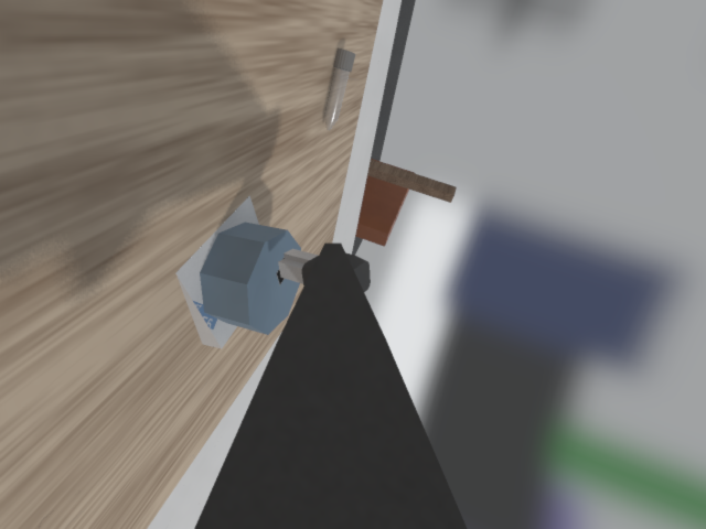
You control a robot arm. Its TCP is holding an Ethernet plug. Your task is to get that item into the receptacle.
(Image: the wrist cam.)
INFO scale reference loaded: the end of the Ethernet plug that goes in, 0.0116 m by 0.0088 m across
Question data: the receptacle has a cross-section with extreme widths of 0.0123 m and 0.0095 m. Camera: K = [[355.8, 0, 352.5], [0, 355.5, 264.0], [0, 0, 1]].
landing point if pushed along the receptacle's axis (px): (269, 259)
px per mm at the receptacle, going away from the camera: 1.0

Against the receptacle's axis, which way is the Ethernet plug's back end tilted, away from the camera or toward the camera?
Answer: toward

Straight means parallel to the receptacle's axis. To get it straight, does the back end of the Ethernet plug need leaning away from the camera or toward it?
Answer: Away from the camera

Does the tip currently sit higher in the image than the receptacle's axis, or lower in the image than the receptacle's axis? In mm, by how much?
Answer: higher, 3 mm

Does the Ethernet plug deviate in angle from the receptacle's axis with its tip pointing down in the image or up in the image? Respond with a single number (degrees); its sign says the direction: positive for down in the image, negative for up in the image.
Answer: -2.8
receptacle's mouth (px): (284, 269)
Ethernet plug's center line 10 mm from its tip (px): (308, 268)

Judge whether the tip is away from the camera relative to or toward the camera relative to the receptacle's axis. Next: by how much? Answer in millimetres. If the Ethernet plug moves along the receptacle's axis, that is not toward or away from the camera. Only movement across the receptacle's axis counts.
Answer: toward, 15 mm
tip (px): (289, 263)
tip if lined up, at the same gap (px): (303, 273)
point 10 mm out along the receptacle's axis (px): (305, 274)

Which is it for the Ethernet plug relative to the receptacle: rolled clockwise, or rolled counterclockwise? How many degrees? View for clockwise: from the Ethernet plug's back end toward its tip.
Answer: clockwise, 16.7°

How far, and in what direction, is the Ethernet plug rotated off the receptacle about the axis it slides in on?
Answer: 16.7 degrees clockwise
